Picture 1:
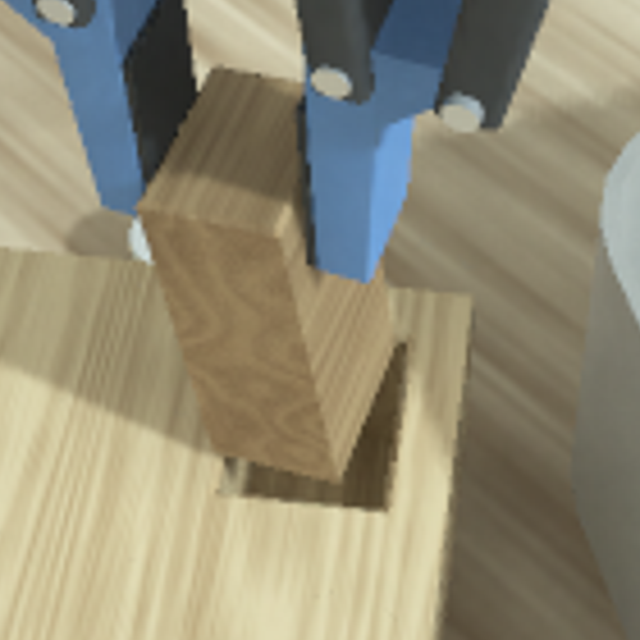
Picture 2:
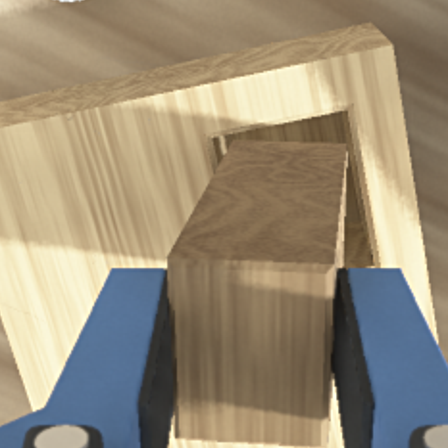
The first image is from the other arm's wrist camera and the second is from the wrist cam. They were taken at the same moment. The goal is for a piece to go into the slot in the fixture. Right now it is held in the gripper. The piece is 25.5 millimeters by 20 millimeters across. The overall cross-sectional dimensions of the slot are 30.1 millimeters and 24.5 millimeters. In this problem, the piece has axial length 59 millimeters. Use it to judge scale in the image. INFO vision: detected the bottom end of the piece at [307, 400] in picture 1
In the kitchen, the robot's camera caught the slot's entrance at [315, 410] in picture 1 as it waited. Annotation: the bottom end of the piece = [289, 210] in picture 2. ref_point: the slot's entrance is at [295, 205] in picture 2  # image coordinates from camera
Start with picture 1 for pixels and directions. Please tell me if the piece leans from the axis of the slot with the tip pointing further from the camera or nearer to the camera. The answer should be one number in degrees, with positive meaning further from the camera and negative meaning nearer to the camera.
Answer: -0.9
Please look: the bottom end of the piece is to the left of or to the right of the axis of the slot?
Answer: left
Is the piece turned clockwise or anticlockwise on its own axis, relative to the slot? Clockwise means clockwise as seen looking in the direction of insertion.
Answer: clockwise
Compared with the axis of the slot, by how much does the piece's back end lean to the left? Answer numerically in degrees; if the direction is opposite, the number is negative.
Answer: 6.0
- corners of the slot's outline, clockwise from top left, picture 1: [253, 322], [407, 338], [382, 506], [217, 488]
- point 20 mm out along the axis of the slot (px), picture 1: [310, 333]
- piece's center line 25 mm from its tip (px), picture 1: [282, 300]
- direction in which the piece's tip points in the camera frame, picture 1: [0.11, 0.69, 0.72]
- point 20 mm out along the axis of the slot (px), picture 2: [298, 239]
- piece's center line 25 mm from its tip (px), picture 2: [275, 260]
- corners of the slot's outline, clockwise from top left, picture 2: [211, 139], [347, 111], [375, 267], [247, 292]
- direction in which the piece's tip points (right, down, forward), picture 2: [0.12, -0.40, 0.91]
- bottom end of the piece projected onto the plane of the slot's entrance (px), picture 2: [289, 206]
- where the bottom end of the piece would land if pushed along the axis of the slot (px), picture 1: [307, 409]
